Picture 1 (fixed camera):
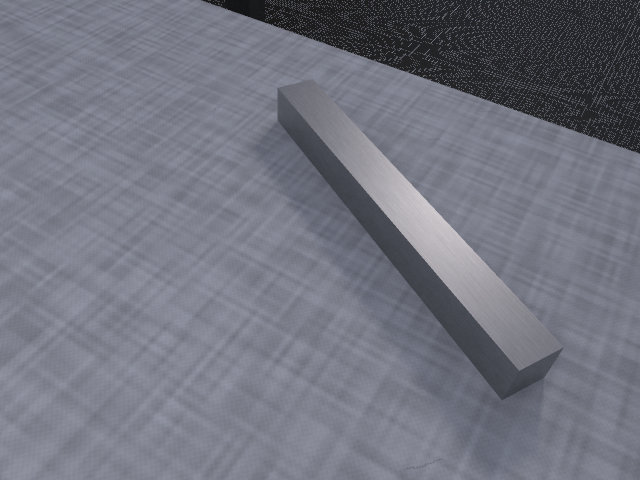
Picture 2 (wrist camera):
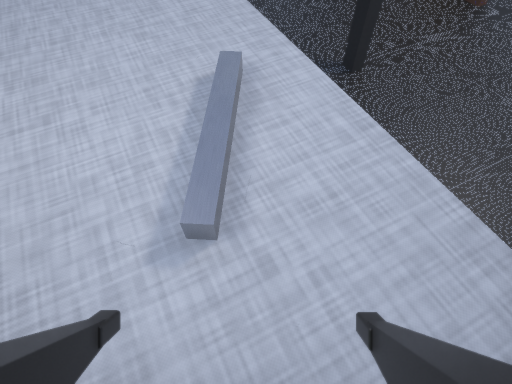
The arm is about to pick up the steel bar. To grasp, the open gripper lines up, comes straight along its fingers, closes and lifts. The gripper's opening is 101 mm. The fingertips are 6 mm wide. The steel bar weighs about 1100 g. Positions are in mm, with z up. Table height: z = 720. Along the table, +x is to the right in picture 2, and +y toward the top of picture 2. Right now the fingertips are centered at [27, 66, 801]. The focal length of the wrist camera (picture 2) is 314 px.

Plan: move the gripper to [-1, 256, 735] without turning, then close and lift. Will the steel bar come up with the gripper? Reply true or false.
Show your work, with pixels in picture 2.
Open fingertips: [166, 127] and [272, 126]
Their height above the table: 15 mm
Way in: clear.
The fingers overlap it by 14 mm from their tips.
Width at the pads: 25 mm
Once gripped, the pads press on it head-on.
Weight: about 1100 g
Center of mass: [218, 128]
The pads can hold that.
Answer: true

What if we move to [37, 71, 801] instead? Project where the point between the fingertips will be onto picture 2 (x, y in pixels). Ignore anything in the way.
[261, 308]

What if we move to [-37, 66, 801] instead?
[90, 321]

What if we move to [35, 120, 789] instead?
[256, 223]

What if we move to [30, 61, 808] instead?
[242, 331]

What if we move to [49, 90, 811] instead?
[287, 258]

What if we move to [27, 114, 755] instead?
[244, 258]

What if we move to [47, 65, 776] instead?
[281, 334]
